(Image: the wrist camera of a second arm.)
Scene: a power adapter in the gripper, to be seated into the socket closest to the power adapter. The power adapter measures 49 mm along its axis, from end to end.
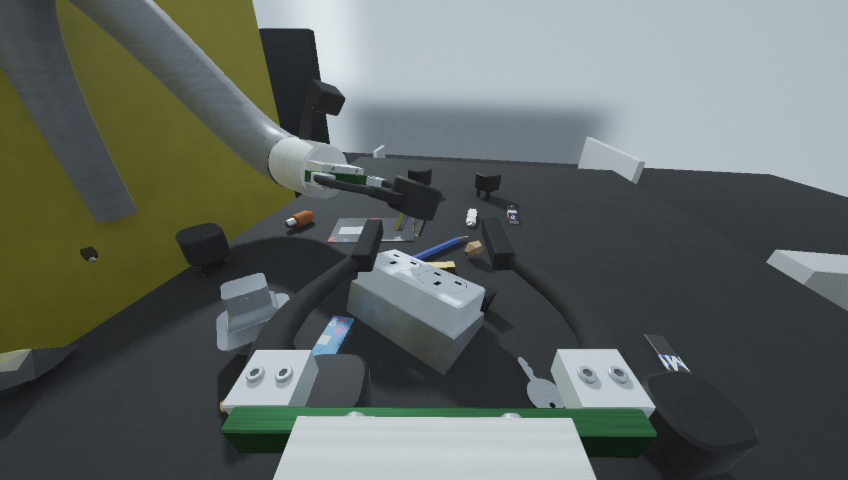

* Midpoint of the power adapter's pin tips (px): (403, 230)
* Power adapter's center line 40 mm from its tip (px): (416, 192)
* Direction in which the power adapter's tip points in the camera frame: [-0.35, 0.92, 0.19]
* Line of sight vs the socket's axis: 69°
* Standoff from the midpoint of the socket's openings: 2.64 cm
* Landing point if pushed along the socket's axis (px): (398, 255)
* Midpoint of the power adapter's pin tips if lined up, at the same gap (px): (402, 235)

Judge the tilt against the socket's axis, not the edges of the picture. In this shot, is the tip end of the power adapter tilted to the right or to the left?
It's tilted to the left.

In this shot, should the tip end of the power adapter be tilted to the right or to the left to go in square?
It should be tilted to the right.

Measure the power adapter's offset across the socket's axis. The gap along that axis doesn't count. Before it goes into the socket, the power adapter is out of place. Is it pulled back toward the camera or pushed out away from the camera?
Pushed out

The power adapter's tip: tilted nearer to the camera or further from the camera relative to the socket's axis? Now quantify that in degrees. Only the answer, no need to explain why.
Nearer, 4°

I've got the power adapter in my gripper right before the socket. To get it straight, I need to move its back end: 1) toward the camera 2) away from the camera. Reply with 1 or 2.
1
